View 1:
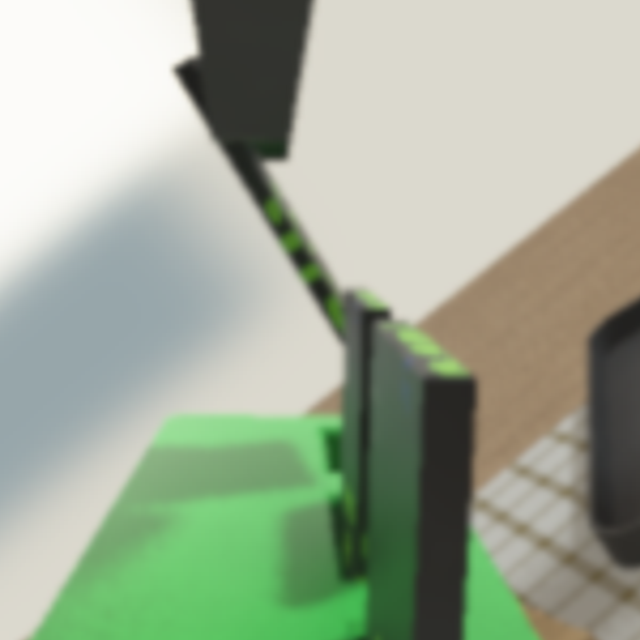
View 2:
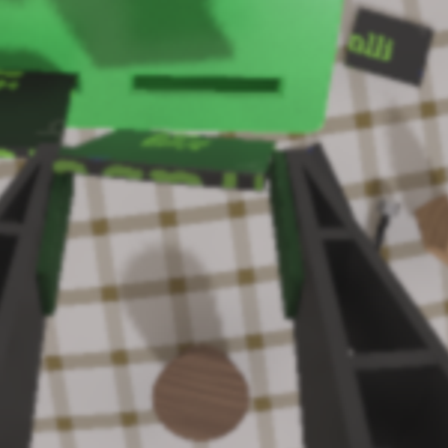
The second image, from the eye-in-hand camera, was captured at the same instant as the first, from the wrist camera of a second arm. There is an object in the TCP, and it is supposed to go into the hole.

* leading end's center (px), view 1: (339, 312)
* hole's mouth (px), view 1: (340, 447)
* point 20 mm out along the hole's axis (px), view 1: (343, 269)
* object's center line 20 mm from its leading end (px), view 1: (244, 156)
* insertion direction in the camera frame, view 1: [-0.01, 0.97, 0.23]
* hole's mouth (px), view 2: (206, 86)
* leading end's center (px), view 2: (196, 141)
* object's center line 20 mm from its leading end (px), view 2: (174, 159)
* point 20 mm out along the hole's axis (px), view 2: (210, 163)
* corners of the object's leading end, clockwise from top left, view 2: (120, 127), (276, 140), (275, 154), (119, 141)
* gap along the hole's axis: 0.0153 m
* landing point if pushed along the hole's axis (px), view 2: (195, 84)
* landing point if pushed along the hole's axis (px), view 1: (337, 450)
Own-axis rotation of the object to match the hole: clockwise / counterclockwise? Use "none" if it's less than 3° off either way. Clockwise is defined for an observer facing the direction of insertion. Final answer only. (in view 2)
none
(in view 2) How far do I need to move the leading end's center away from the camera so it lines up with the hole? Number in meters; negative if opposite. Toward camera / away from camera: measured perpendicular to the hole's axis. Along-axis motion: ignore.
0.0006
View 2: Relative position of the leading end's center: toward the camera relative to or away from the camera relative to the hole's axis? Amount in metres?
toward, 0.0006 m
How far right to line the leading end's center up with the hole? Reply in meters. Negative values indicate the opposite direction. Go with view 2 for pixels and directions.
0.0019
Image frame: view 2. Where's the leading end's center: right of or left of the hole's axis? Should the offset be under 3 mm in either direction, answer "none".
none
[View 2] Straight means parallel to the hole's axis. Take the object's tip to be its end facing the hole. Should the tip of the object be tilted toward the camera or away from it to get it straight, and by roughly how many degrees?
Toward the camera, 32.4°
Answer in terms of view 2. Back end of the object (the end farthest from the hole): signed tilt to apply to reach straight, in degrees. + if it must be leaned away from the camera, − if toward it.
32.4°
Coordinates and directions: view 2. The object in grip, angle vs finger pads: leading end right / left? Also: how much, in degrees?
right, 9.8°
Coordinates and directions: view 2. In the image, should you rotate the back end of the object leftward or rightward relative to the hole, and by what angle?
Rightward, 7.8°
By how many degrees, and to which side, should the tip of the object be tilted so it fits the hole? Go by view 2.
7.8° to the left
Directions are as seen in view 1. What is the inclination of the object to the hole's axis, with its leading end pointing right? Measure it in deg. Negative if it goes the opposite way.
30.7
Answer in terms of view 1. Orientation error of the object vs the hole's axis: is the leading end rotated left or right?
right
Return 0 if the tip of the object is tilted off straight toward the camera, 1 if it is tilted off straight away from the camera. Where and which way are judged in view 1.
1
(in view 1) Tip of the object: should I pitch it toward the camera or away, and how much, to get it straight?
Toward, 13.4°
